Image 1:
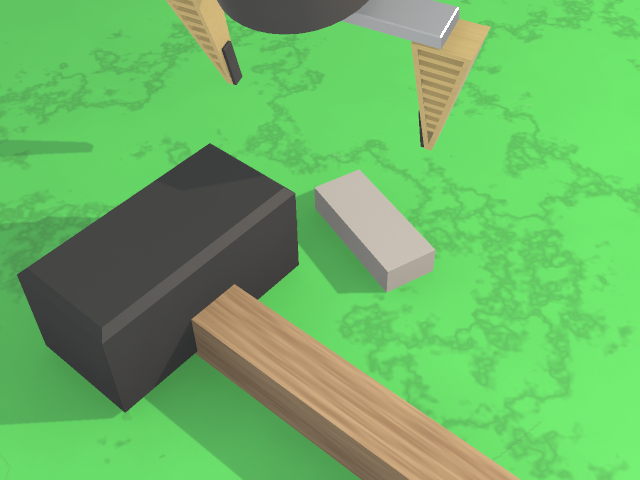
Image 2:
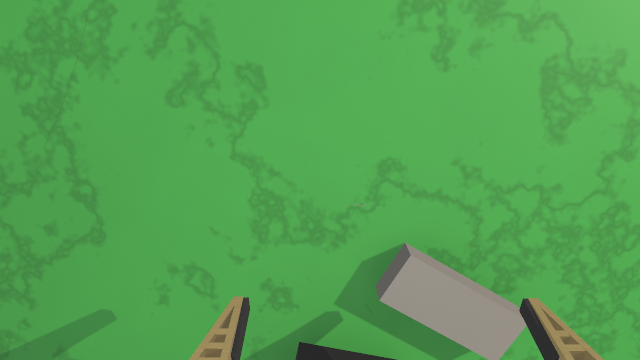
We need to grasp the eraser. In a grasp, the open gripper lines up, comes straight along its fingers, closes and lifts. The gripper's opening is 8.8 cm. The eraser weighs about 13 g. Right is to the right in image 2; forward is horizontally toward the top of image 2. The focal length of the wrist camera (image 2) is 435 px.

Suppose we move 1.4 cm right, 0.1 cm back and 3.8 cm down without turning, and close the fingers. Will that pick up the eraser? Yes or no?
No

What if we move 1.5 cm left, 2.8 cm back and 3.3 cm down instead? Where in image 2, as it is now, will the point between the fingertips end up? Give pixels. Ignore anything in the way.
[335, 320]

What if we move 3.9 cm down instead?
[372, 253]

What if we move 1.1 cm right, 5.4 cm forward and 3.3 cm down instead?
[407, 124]

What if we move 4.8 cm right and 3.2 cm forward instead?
[544, 211]
